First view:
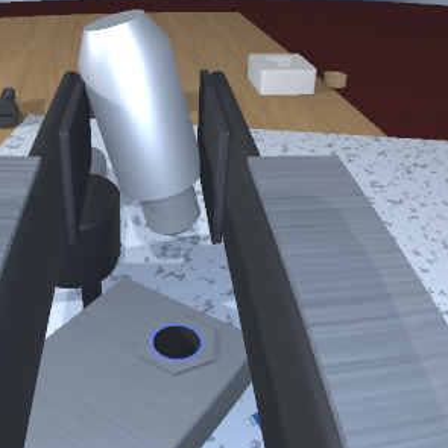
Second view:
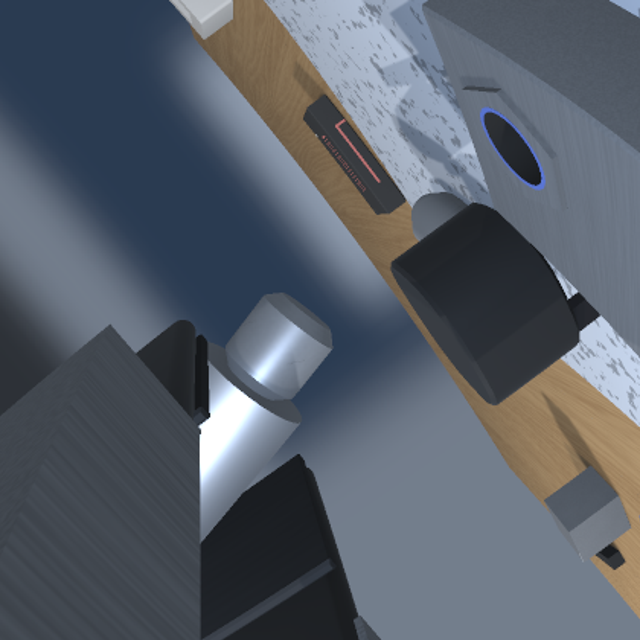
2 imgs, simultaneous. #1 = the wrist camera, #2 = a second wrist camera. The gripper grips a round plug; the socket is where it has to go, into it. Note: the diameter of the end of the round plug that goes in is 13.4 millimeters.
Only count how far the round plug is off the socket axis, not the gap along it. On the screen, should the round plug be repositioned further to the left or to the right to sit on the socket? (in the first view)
It should be repositioned further to the right.
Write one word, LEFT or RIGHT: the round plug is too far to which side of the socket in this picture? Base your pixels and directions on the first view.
LEFT
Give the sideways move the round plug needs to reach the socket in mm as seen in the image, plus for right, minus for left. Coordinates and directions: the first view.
+2 mm
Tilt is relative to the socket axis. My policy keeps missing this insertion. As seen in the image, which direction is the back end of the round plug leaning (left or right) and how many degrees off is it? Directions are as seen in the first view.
Left, 16 degrees
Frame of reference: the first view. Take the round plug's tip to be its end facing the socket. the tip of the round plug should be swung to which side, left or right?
left
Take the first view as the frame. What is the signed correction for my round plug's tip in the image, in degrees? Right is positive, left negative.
-16°
